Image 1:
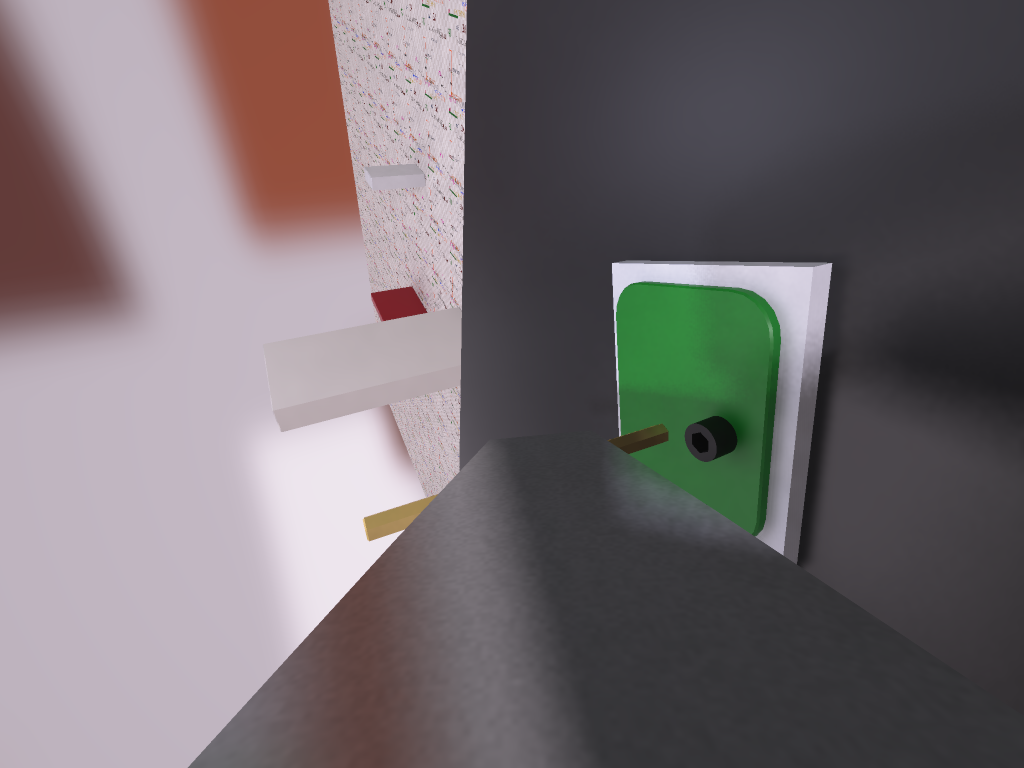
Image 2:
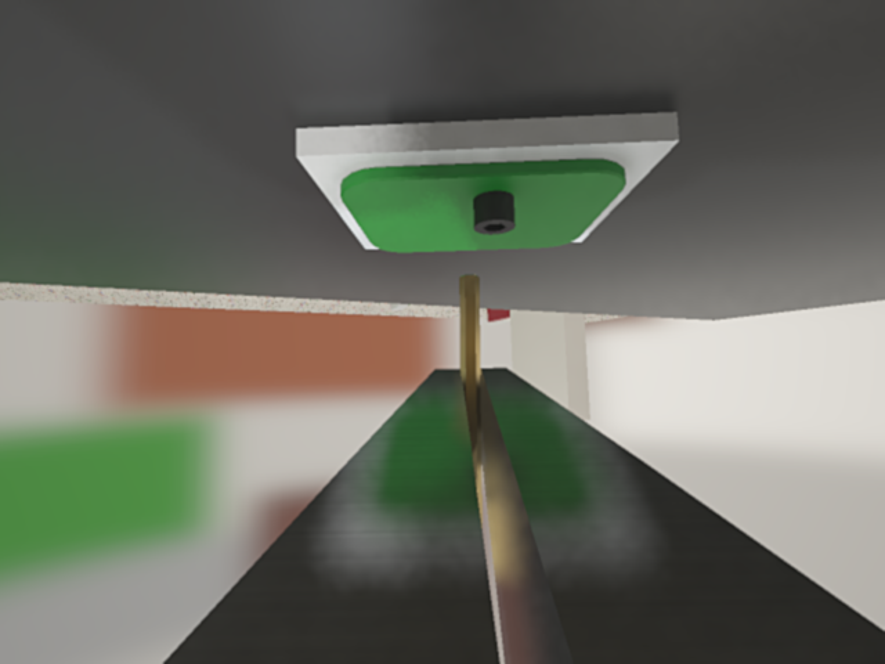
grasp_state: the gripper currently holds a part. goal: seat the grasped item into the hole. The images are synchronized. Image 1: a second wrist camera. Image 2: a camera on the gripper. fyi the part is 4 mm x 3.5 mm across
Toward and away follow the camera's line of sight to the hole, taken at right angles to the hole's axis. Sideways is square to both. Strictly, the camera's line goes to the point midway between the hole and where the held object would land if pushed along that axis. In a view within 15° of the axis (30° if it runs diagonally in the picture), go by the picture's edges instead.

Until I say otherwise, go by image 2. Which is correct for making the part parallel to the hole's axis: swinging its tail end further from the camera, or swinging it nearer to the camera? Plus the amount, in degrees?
nearer, 2°

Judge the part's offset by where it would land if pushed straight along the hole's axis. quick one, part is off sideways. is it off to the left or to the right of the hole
to the left

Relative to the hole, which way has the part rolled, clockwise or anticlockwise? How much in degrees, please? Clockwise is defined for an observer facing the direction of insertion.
clockwise, 1°

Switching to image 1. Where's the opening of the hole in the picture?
[700, 442]

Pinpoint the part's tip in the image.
[663, 432]

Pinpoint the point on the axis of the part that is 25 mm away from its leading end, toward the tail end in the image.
[550, 469]

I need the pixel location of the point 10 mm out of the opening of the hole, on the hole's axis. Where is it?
[662, 457]

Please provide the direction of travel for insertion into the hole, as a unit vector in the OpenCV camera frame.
[0.89, -0.24, 0.38]

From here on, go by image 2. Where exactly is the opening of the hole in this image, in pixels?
[494, 227]

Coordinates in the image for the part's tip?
[469, 276]

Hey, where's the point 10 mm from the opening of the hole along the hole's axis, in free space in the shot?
[496, 277]

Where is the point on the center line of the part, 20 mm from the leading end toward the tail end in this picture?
[470, 377]

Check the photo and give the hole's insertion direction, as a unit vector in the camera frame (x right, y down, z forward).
[-0.02, -0.99, 0.10]

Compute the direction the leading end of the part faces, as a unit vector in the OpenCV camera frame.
[-0.01, -1.00, 0.06]

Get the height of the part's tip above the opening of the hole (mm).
9.6 mm

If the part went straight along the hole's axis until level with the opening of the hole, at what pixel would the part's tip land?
[468, 229]

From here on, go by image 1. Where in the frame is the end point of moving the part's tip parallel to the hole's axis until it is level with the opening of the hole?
[699, 418]

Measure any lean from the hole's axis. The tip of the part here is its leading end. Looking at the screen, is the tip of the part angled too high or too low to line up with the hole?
Too low

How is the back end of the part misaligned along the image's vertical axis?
Tilted up
